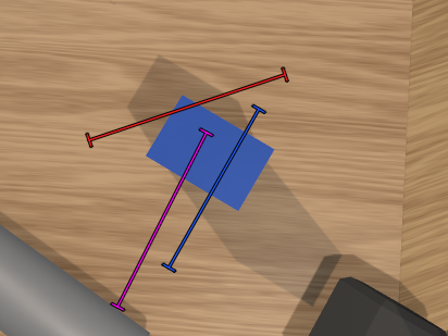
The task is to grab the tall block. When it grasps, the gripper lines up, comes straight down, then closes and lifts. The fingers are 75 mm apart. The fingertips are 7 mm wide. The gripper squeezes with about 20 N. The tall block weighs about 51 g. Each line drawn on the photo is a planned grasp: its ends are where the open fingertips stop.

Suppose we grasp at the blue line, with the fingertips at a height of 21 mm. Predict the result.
It's held firmly, and lifts cleanly.
